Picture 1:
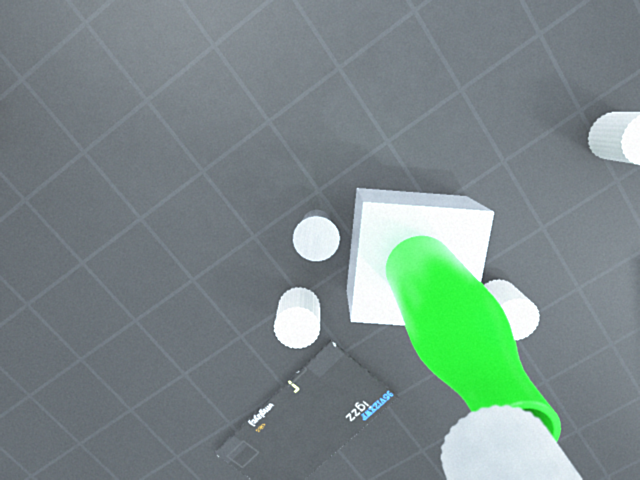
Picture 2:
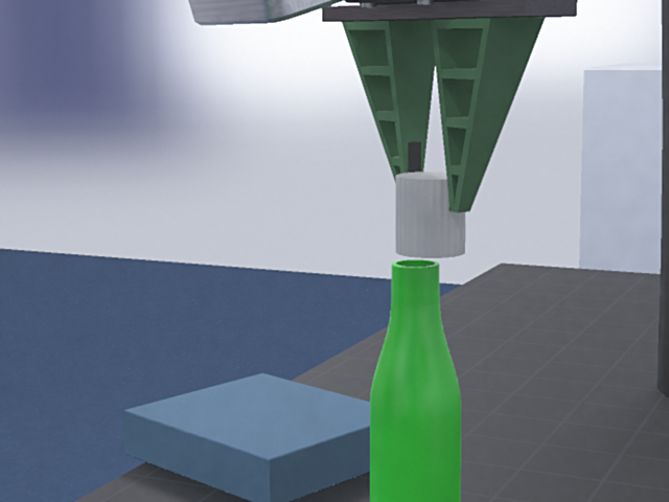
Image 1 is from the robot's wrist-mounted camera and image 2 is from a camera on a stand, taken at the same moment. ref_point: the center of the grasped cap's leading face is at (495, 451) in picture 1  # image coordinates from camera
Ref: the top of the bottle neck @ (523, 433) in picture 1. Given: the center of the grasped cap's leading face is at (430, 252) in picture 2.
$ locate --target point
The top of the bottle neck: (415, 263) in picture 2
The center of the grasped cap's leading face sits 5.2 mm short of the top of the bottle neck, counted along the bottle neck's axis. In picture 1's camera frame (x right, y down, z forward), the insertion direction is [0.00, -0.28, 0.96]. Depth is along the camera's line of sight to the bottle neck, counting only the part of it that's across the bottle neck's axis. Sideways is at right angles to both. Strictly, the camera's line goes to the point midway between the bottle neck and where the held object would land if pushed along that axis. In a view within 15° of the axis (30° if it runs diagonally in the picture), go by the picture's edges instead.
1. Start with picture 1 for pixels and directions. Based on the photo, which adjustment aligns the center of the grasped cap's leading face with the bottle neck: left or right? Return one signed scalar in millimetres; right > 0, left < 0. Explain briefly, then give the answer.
Leading end at (495, 451), bottle neck at (523, 433)
Gap along the axis ≈ 5.2 mm
Pushed straight on, it lands at (486, 435)
Its miss has a component of 33.3 px left
Scale that way ≈ 4.34 px/mm
Offset = 33.3 / 4.34 = 7.7 mm
Answer: 7.7

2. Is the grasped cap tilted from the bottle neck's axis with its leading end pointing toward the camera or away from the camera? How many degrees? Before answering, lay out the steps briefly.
If it were straight, the grasped cap would be seen about 46° from end-on
It's seen about 46° from end-on
Its tail end leans 46 - 46 = 0°
Answer: 0°
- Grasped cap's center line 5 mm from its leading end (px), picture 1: (504, 469)
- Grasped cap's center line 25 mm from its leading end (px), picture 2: (430, 180)
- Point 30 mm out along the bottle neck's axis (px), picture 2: (415, 179)
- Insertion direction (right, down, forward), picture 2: [0.01, 0.99, 0.17]
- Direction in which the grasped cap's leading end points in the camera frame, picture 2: [0.01, 0.99, 0.17]
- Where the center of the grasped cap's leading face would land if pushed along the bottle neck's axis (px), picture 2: (430, 266)
